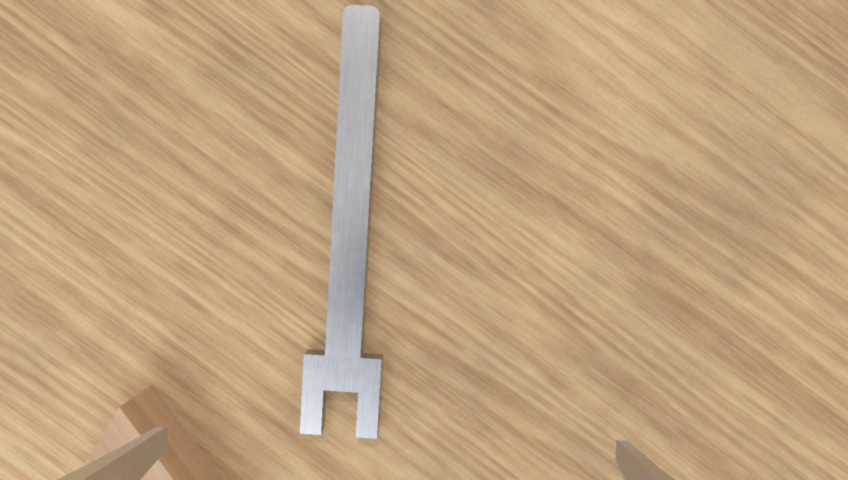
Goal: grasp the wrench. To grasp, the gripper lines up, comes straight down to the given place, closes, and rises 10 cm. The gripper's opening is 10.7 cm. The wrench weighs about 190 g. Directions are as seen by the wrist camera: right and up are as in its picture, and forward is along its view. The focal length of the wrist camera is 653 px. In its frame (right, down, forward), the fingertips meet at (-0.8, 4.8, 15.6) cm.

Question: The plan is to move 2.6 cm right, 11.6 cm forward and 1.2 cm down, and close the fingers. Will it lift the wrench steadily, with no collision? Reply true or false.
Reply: false

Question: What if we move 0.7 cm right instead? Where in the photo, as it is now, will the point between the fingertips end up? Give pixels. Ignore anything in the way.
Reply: (417, 443)
